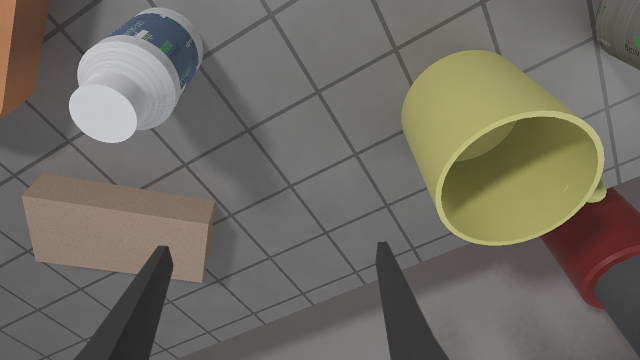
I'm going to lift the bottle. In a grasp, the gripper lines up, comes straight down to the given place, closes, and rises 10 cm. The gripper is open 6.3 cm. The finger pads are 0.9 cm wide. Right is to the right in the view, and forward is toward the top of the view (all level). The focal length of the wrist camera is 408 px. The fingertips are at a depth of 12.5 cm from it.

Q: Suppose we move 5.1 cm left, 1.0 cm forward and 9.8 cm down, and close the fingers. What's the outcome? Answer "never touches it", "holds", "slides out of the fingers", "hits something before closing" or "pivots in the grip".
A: hits something before closing

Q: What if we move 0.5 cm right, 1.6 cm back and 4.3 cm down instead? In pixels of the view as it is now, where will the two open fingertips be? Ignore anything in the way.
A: [217, 208] and [369, 205]

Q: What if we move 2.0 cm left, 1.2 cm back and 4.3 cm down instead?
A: [156, 201] and [310, 199]

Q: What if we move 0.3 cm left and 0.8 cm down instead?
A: [166, 237] and [363, 234]

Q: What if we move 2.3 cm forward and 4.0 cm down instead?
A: [187, 126] and [365, 125]

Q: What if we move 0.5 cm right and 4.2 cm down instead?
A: [211, 176] and [372, 174]

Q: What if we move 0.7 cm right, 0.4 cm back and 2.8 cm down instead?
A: [211, 206] and [382, 204]

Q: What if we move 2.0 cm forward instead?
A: [155, 202] and [382, 199]

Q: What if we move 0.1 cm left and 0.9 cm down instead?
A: [174, 235] and [368, 231]
